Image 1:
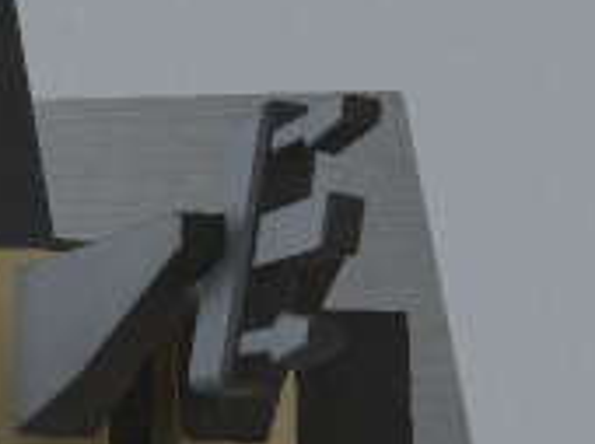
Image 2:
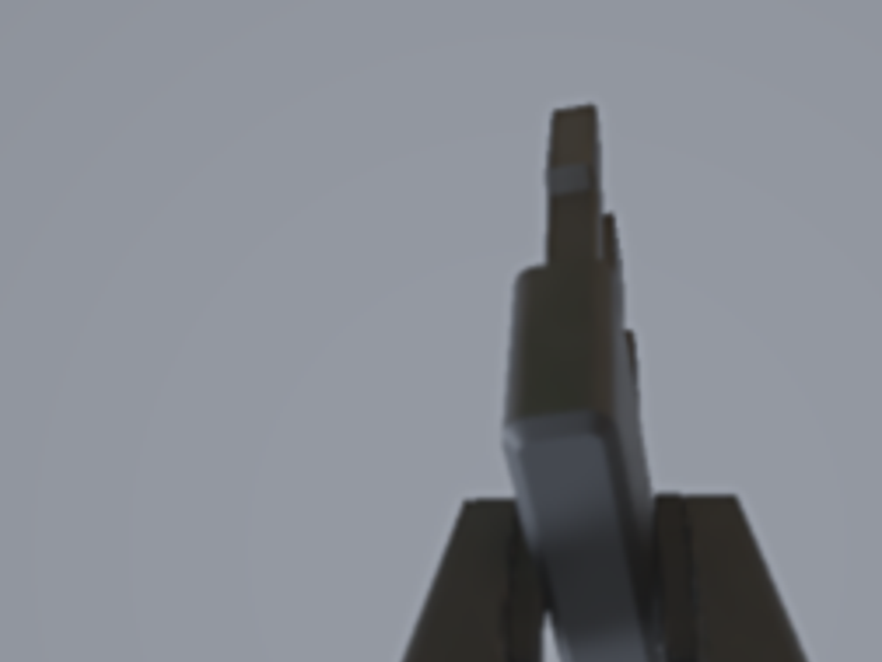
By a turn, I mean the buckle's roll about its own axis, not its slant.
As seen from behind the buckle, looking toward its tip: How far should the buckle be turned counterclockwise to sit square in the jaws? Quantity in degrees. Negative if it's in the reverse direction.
-8
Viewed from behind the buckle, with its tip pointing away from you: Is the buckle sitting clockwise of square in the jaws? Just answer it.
no
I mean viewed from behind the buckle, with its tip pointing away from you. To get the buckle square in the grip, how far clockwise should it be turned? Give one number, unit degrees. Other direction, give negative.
+8
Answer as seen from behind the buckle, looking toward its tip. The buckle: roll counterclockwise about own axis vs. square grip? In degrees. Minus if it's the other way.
+8
